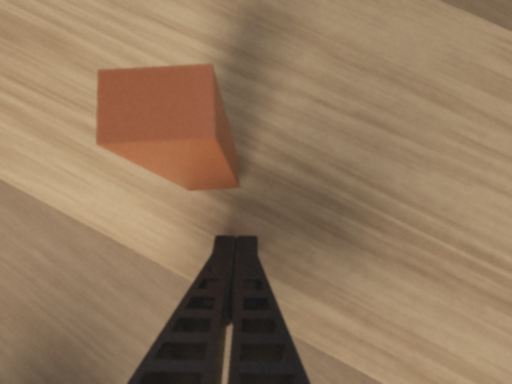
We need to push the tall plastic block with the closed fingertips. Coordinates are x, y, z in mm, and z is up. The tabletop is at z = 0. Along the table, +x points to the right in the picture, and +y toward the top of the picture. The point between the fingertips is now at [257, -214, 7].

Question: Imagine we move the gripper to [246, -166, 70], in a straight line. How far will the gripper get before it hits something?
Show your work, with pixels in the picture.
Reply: Path of the gripper's tip: [237, 245] to [180, 92]
Height above the table: 7 mm to 70 mm
After 40 mm, a finger hits the tall plastic block at [190, 173].
Answer: About 40 mm

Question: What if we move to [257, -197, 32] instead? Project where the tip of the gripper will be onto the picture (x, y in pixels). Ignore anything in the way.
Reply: [232, 208]

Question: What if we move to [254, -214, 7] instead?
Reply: [230, 245]

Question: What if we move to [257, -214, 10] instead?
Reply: [236, 246]

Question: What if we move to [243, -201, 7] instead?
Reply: [209, 219]
